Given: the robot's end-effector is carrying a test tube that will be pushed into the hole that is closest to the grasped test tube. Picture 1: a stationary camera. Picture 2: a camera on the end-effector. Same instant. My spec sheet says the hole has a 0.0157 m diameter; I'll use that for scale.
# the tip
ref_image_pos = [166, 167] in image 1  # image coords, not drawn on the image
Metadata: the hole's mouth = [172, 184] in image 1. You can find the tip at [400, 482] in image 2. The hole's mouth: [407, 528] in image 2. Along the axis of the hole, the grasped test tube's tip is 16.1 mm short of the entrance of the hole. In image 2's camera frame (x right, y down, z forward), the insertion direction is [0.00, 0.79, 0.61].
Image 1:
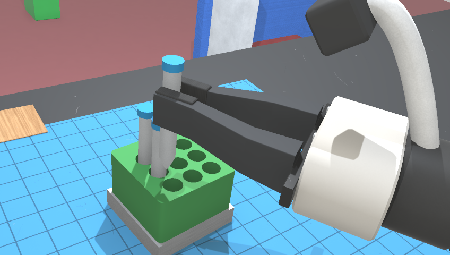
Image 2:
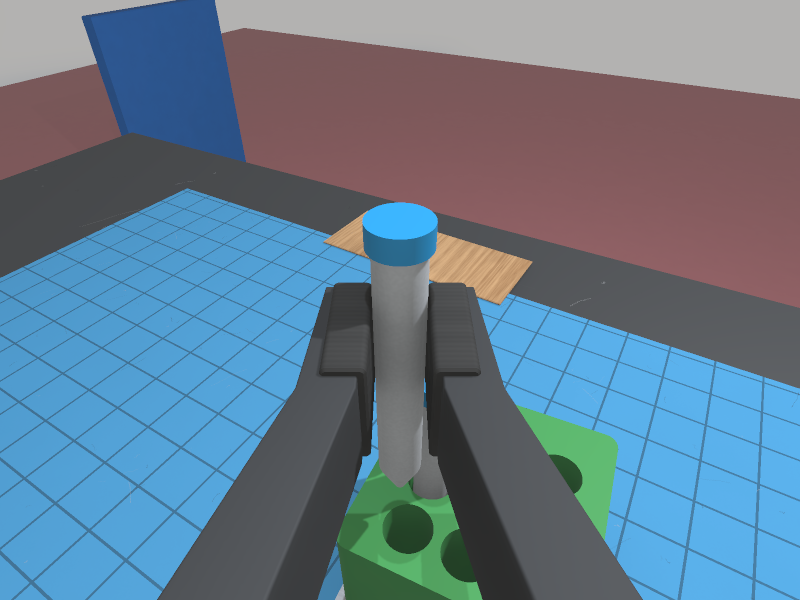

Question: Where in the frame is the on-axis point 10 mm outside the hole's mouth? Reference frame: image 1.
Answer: [173, 174]
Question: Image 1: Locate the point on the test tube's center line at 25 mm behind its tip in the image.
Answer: [168, 139]
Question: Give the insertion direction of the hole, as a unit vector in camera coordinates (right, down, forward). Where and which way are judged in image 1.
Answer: [-0.12, 0.83, 0.55]
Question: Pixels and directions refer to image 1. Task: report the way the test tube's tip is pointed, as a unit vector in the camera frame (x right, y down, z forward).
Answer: [-0.12, 0.83, 0.55]
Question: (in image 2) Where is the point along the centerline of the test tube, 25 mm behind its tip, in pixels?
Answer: [400, 428]
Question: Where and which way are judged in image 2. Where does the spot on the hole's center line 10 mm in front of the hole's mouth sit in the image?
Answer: [408, 510]
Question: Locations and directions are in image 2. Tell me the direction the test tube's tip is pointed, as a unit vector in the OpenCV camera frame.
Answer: [0.00, 0.79, 0.61]
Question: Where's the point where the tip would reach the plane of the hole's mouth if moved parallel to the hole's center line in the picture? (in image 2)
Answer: [400, 512]
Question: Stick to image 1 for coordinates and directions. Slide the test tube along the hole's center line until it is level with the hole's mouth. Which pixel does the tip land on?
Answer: [165, 184]
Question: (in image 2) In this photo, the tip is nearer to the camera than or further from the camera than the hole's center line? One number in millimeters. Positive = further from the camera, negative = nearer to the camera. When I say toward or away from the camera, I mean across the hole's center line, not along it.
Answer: 5.1
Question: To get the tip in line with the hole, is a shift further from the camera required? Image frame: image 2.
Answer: no
